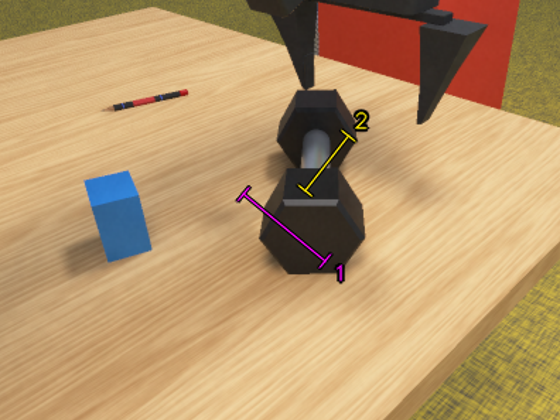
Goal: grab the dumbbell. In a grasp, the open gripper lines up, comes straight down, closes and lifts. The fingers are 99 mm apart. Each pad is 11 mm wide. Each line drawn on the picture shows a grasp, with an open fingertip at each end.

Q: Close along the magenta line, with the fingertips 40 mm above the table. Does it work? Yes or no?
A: No
